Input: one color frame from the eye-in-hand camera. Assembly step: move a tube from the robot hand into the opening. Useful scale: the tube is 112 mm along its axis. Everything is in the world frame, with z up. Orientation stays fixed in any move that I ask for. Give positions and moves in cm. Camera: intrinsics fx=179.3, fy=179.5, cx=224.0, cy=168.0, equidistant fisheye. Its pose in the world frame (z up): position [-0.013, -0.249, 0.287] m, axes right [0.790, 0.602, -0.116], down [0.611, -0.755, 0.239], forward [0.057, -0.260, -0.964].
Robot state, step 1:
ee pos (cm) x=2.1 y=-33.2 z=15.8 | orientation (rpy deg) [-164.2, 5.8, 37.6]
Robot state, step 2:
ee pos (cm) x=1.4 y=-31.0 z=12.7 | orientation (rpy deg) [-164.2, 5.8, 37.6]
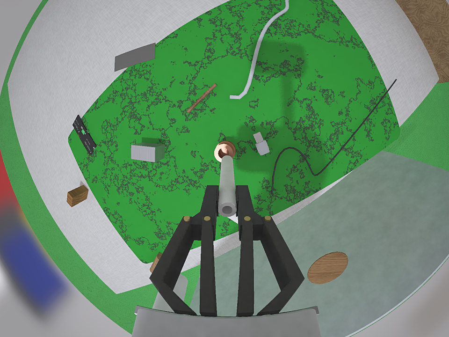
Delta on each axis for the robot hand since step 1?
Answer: x=-0.7 y=2.2 z=-3.1
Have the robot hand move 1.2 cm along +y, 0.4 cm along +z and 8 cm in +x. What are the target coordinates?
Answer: x=9.4 y=-29.8 z=13.1
